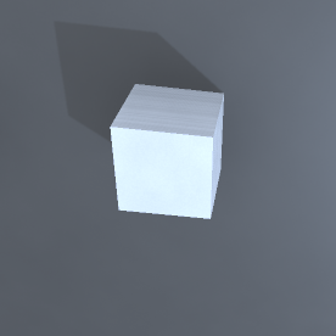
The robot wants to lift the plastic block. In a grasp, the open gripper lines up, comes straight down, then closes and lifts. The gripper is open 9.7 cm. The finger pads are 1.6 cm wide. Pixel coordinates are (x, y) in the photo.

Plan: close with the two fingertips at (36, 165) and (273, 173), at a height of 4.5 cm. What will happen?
The fingers miss it, and close on air.
